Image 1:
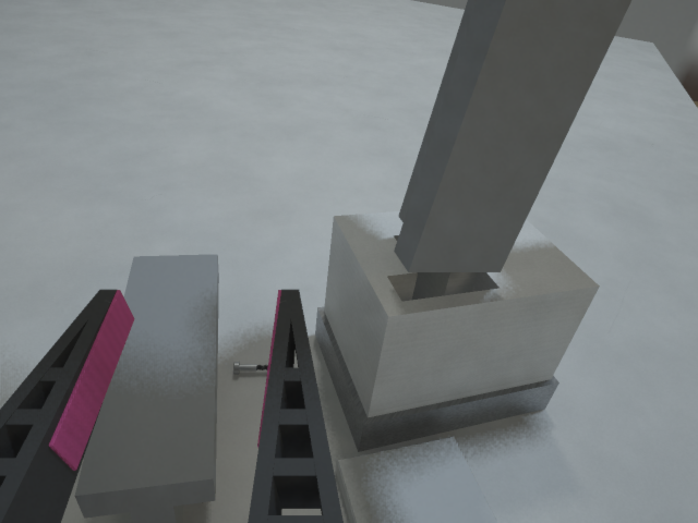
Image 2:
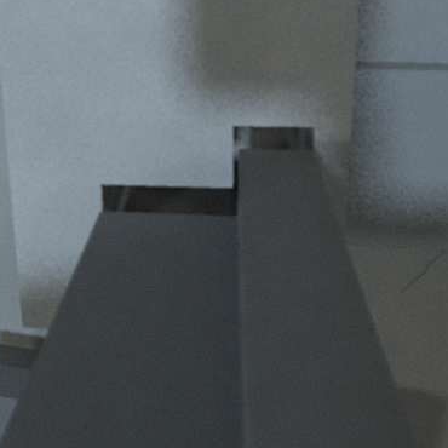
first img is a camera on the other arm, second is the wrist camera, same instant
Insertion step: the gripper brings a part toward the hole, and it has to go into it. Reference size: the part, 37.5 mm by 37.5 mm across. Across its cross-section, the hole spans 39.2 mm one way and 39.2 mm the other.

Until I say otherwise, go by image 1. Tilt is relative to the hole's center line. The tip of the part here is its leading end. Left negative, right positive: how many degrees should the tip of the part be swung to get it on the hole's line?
6°
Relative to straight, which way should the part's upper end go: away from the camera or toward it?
Its upper end should go toward the camera.
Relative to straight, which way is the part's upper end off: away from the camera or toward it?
Its upper end is off away from the camera.
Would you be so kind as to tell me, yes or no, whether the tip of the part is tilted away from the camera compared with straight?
No
